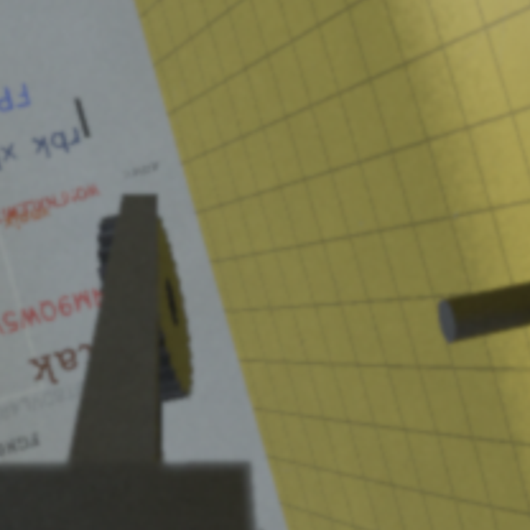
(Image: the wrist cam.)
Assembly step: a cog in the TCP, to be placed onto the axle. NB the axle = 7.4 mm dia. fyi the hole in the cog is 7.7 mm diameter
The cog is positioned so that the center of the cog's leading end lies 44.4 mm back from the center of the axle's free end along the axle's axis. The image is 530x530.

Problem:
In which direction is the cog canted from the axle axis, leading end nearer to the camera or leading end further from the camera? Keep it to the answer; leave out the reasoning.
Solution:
Nearer
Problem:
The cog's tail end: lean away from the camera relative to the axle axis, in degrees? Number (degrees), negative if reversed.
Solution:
15
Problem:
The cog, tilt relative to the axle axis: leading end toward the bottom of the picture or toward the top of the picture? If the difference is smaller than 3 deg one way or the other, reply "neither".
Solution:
neither
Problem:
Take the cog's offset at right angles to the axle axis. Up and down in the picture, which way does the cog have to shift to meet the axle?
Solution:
Down
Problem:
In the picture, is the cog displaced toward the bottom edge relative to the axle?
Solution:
No
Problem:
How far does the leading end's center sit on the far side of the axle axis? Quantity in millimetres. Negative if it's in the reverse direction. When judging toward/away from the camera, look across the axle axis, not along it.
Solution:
-9.6
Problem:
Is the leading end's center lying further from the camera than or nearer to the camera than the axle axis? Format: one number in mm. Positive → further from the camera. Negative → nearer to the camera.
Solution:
-9.6
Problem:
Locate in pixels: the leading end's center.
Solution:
(171, 302)
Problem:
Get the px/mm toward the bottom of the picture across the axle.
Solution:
6.2
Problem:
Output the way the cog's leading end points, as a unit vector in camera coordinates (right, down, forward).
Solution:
[0.97, -0.21, -0.11]
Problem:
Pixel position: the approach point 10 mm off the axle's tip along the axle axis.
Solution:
(388, 333)
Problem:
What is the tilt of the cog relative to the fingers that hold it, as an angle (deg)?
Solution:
91 deg
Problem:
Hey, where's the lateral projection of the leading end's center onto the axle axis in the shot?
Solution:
(176, 373)
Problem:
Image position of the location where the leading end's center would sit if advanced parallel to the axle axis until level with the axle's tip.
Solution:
(453, 250)
